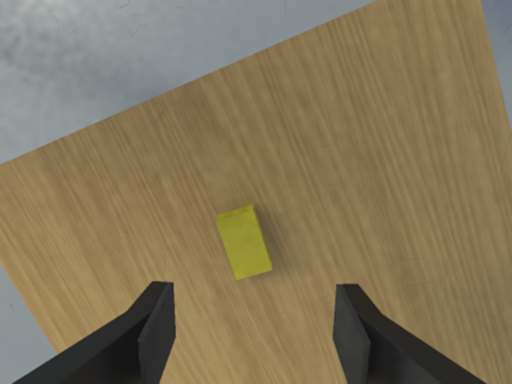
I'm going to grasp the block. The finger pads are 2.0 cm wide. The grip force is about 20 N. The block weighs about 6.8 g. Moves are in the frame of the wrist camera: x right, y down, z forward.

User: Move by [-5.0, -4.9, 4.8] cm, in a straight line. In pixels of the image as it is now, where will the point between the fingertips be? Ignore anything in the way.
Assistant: [149, 172]

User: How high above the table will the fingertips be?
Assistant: 1.9 cm

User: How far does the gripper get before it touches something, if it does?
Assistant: All the way

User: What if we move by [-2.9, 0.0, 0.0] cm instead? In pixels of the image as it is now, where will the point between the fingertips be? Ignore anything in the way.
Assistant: [168, 310]

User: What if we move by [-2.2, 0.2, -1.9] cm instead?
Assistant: [174, 341]

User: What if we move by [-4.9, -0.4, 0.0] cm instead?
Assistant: [107, 297]

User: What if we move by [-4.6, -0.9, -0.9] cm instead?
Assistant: [104, 292]

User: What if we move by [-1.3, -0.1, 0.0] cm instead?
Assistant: [217, 307]

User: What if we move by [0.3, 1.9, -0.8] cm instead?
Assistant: [264, 380]

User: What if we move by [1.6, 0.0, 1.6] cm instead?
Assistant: [297, 296]
